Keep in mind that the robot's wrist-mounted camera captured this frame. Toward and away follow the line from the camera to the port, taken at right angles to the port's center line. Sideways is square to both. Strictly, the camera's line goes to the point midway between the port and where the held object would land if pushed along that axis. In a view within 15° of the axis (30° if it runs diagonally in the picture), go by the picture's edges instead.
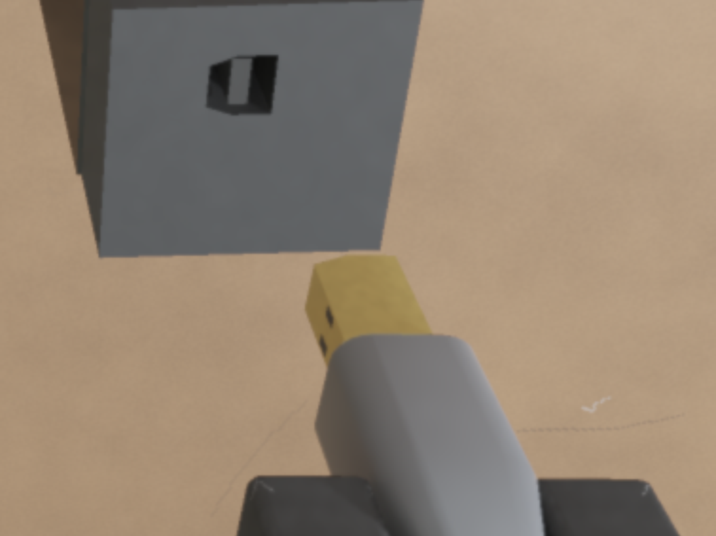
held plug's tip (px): (347, 285)
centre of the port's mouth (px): (241, 85)
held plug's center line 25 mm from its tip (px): (447, 520)
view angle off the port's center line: 39°
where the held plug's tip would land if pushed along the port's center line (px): (258, 74)
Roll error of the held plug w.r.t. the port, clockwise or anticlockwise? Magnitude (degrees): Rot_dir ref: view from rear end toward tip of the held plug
clockwise, 3°
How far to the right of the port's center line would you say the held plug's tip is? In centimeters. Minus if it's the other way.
0.22
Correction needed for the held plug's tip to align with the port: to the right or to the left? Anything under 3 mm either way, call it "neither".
neither
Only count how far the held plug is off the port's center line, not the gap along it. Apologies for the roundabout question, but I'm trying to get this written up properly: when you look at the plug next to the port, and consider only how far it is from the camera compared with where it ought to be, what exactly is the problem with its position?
It's too close to the camera
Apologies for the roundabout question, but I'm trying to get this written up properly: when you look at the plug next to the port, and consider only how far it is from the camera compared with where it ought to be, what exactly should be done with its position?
Move it farther from the camera
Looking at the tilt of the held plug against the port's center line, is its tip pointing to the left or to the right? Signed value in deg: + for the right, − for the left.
0
